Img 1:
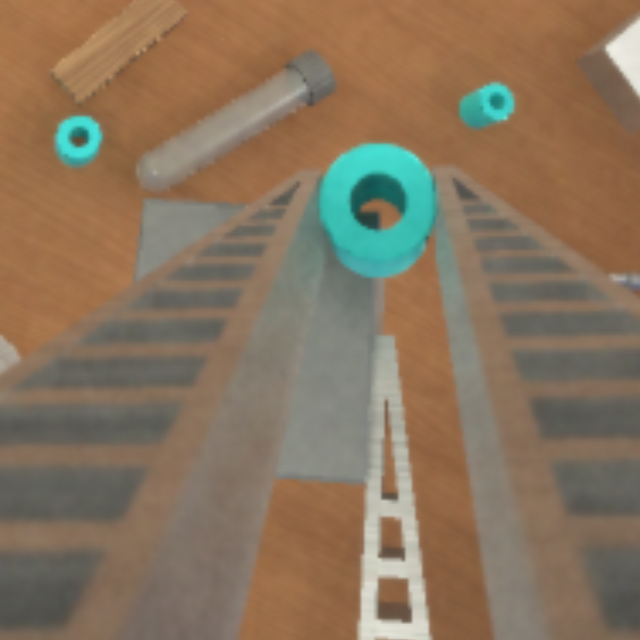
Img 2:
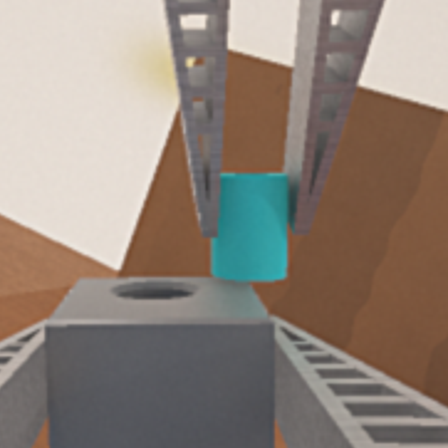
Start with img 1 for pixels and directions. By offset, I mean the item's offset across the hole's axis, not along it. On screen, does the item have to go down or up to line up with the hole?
Down
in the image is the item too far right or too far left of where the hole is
too far right
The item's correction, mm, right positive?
-25.1 mm
